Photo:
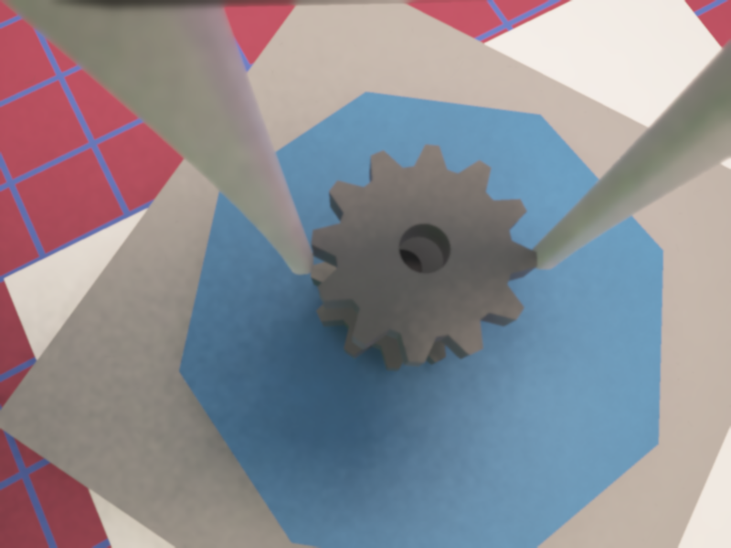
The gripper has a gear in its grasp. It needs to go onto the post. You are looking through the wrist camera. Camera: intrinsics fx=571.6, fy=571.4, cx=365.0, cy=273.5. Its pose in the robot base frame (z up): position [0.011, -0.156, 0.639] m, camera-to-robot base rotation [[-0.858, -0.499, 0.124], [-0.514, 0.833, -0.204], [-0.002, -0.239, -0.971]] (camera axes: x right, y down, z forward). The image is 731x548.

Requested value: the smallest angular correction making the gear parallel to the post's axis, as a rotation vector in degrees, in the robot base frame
[-1, 2, 0]

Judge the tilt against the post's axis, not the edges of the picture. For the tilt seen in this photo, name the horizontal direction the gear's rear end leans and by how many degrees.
Right, 2°

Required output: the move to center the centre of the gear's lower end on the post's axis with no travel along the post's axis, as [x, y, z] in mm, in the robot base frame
[4.0, 0.4, 0.0]

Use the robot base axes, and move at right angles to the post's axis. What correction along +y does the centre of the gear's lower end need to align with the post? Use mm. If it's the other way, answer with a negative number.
0.4

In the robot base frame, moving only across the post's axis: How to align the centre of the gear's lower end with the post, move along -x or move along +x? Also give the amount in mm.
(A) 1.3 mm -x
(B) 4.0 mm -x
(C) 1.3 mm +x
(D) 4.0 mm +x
D

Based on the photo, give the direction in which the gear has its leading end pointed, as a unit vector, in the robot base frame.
[0.03, 0.02, -1.00]

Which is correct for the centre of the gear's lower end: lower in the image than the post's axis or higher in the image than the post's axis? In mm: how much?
Lower, 1.7 mm

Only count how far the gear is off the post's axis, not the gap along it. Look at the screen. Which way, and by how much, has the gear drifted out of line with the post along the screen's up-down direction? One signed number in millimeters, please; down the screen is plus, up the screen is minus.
+1.7 mm
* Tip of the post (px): [402, 268]
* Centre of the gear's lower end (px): [419, 260]
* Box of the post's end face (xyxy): [382, 249, 422, 287]
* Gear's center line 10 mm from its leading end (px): [423, 250]
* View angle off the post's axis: 15 degrees
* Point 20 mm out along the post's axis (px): [406, 250]
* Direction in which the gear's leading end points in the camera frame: [-0.03, 0.24, 0.97]

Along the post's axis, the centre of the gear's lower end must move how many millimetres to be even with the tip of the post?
Hard to tell when looking along the axis: roughly 8 to 27 mm. A look from the side would settle it.
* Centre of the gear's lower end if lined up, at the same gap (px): [405, 254]
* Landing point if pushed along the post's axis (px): [414, 273]
